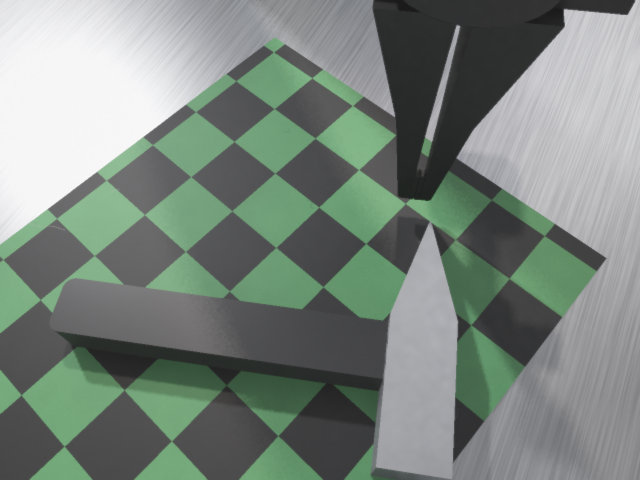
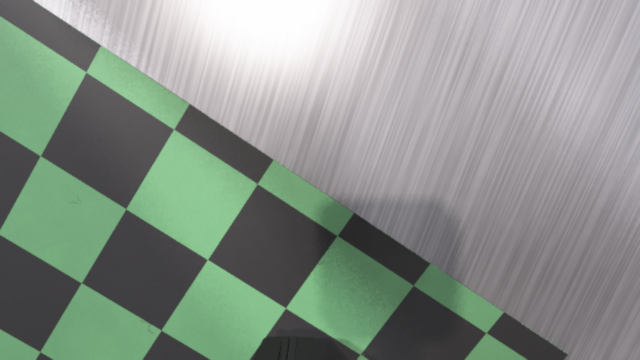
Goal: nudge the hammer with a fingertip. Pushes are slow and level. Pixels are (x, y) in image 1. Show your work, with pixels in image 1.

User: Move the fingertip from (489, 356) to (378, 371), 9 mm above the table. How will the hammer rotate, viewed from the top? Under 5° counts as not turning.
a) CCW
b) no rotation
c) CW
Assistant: Center of mass: (400, 364)
The line of the push goes through the center of mass.
That leaves almost no lever to turn it.
Answer: b
